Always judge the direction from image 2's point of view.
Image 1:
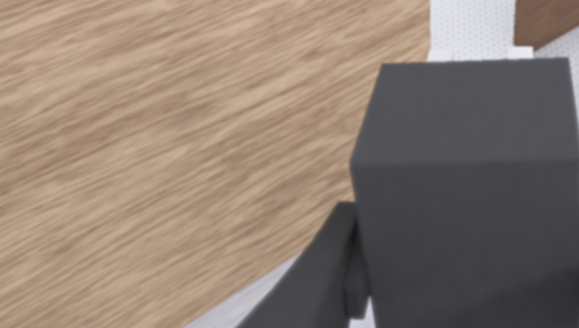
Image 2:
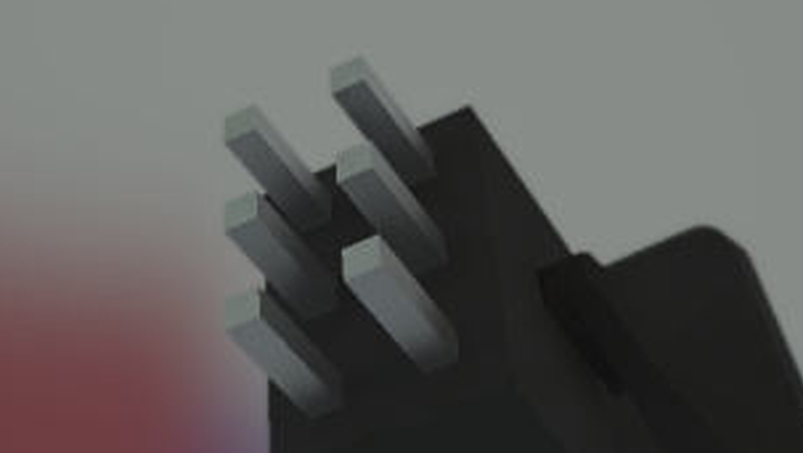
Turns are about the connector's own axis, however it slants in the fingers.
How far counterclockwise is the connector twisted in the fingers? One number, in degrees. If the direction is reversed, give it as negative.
-3.6
